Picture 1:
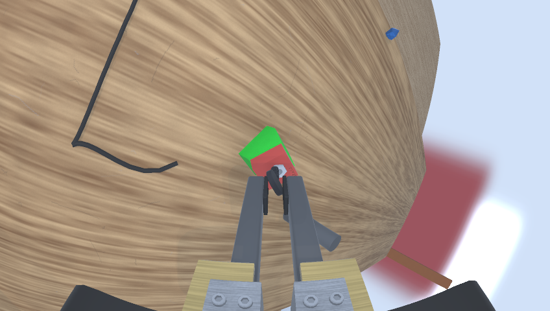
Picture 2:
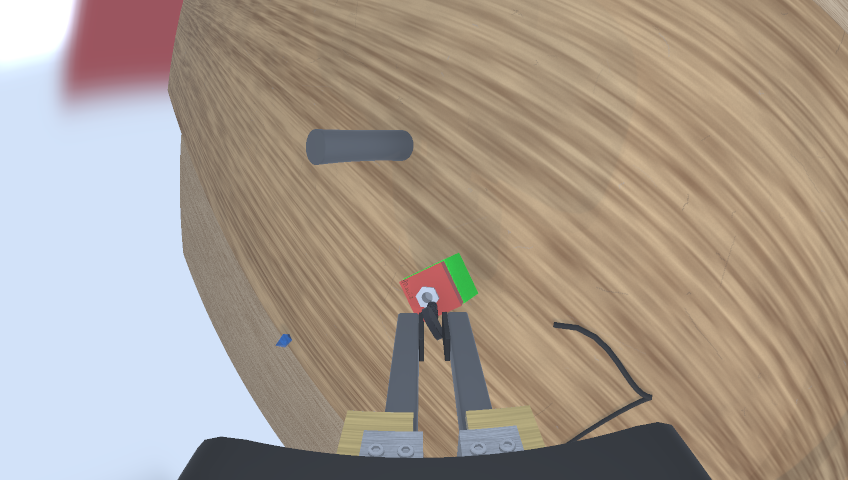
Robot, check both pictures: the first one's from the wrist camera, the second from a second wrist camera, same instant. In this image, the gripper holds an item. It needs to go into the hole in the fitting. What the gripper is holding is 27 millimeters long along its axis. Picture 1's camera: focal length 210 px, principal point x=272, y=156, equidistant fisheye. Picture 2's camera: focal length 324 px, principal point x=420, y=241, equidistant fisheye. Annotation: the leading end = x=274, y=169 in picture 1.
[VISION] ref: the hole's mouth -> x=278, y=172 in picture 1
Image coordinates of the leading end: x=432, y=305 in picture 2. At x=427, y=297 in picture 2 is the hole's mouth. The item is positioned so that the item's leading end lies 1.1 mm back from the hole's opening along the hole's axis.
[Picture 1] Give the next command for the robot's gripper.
Swing the item's back end 8° right and 19° away from the camera, pivoting on its leading end. Shift the item 2 mm right and 5 mm away from the camera. Then slide it straight in.
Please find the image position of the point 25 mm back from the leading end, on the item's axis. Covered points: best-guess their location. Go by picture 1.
x=275, y=186
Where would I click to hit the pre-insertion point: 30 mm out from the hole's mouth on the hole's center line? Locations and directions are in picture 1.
x=289, y=201
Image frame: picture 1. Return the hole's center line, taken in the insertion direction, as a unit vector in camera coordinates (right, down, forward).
[-0.22, -0.60, 0.77]
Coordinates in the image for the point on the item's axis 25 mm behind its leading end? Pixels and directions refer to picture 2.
x=433, y=327
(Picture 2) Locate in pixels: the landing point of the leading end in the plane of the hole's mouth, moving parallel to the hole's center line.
x=432, y=305
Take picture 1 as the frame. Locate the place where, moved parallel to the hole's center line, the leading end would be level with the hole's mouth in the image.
x=274, y=168
